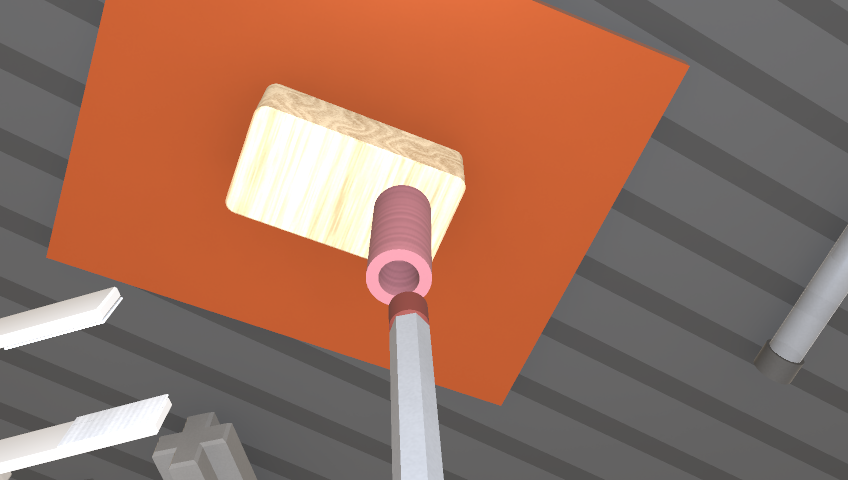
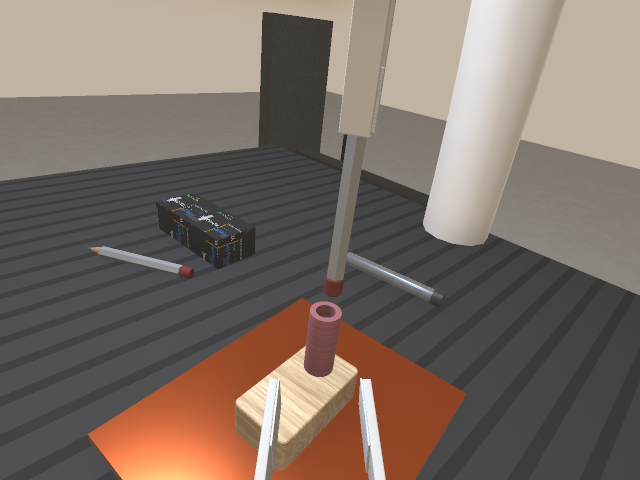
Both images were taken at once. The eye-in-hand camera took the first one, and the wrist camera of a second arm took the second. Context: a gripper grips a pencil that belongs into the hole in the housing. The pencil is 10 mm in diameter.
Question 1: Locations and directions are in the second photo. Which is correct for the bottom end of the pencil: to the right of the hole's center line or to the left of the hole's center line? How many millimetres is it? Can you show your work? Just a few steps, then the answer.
Leading end at (332, 292), hole at (325, 311)
Gap along the axis ≈ 11.1 mm
Pushed straight in, it lands at (330, 309)
Its miss has a component of 4.0 px to the right
Scale that way ≈ 1.82 px/mm
Offset = 4.0 / 1.82 = 2.2 mm
Answer: Right, 2.2 mm

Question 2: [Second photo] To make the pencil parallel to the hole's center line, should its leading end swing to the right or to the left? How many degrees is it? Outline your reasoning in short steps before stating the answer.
Leading end at (332, 292)
50 mm back along its center line: (346, 206)
If it were straight, that would be at (344, 207)
The difference has a component of 1.1 px to the right
At about 2.08 px/mm, that's 1.1 / 2.08 = 0.5 mm
Its rear end leans asin(0.5 / 50) = 1° that way, so its leading end points to the left
Answer: Right, 1 deg

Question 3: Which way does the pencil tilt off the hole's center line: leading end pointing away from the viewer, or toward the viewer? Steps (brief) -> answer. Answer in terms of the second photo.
Leading end at (332, 292)
50 mm back along its center line: (346, 206)
If it were straight, that would be at (344, 207)
The difference has a component of 1.8 px away from the viewer
At about 0.8 px/mm, that's 1.8 / 0.8 = 2.2 mm
Its rear end leans asin(2.2 / 50) = 3° that way, so its leading end points toward the viewer
Answer: Toward

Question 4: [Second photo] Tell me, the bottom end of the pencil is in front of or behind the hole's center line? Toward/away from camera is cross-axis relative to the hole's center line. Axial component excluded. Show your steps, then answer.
The second photo: leading end at (332, 292), hole at (325, 311)
The first photo: leading end at (408, 306), hole at (398, 278)
Let g be the gap along the axis, d the offset away from the second photo's camera, and s the offset to the right in the second photo
s ≈ 2.2 mm
In the second photo it looks 10.1 mm out along the axis: 0.79 g + 0.61 d = 10.1
In the first photo it looks 2.7 mm across the axis (right is positive): 0.97 d + 0.24 s = 2.7
Solving: g = 11.1 mm, d = 2.2 mm
Answer: Behind

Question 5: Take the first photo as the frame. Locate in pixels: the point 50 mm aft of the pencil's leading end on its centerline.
(415, 436)

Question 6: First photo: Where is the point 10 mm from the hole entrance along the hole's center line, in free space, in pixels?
(397, 298)

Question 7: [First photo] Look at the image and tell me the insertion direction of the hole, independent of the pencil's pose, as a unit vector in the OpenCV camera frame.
[0.00, -0.47, 0.89]

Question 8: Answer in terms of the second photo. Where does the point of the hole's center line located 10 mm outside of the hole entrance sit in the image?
(327, 296)

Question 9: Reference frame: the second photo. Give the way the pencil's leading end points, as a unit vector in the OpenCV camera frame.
[-0.12, 0.90, 0.43]

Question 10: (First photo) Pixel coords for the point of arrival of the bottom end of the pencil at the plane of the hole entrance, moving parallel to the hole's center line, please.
(408, 284)
